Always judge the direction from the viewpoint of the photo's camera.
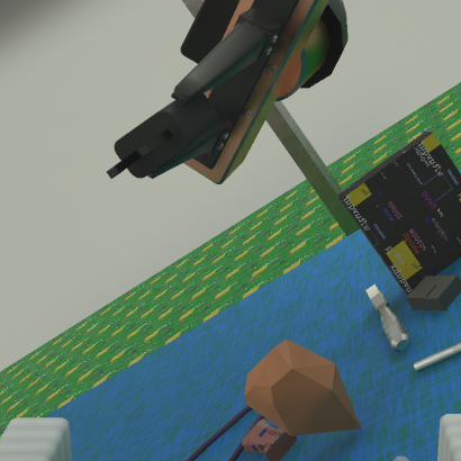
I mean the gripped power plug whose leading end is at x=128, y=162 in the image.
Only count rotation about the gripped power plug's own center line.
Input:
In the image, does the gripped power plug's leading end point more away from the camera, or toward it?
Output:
toward
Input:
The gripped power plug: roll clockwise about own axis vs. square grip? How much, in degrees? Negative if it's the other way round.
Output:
+26
